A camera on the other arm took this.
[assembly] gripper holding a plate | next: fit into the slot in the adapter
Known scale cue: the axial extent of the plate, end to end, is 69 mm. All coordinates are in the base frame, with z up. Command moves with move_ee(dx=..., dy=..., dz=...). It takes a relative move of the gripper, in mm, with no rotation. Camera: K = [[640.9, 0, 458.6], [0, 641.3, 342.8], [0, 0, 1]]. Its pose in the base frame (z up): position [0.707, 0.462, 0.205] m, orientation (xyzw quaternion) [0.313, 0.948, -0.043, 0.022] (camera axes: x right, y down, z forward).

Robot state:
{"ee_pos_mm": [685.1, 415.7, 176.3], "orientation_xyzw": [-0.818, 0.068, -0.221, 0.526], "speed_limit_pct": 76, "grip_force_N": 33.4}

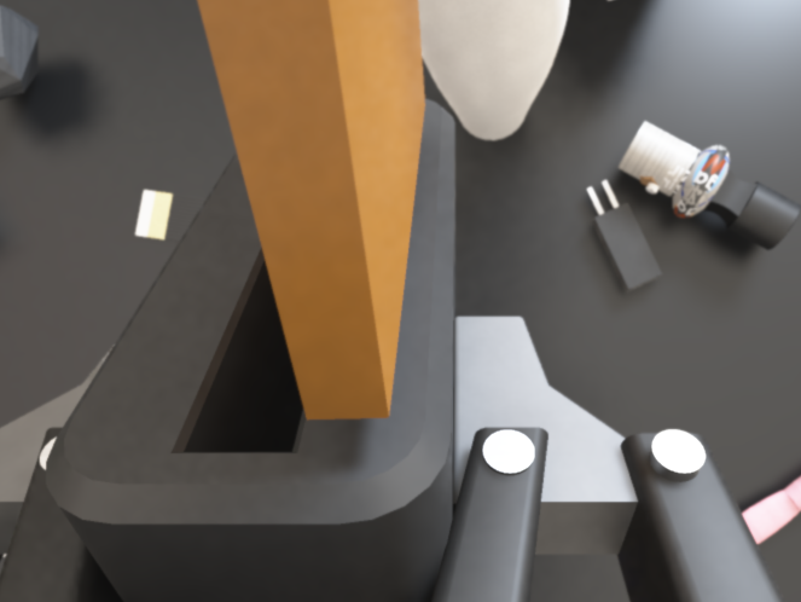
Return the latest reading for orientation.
[-0.818, 0.068, -0.221, 0.526]
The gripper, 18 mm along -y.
move_ee(dx=0.0, dy=-18.0, dz=0.0)
